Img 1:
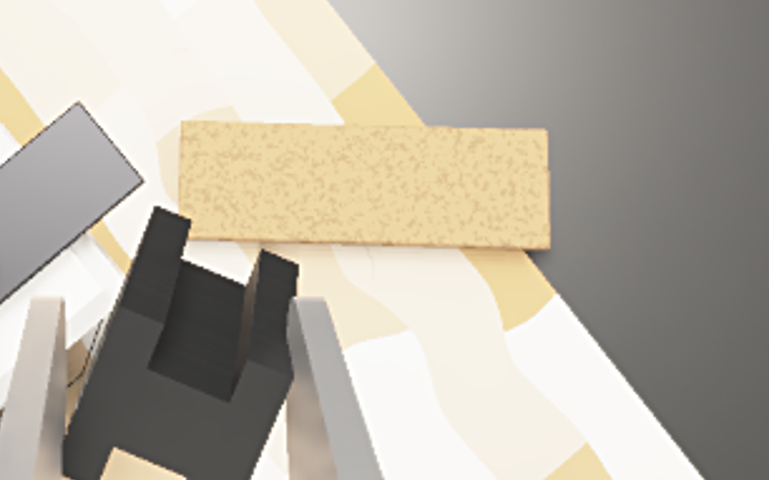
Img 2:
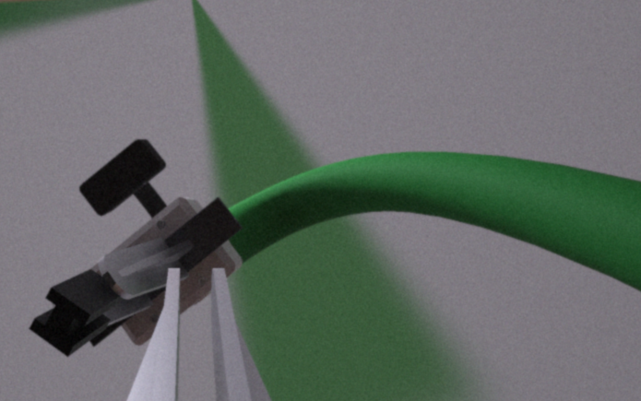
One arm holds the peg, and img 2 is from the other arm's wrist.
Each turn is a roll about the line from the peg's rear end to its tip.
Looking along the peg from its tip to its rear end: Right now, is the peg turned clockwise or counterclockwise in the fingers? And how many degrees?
21.1° counterclockwise

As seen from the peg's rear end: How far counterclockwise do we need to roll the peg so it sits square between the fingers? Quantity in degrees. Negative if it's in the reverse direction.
+21.1

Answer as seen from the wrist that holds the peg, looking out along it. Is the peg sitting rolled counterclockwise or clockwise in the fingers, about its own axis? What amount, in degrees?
21.1° clockwise

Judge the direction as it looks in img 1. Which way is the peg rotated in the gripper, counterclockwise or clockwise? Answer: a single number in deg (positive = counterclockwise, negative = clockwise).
-21.1
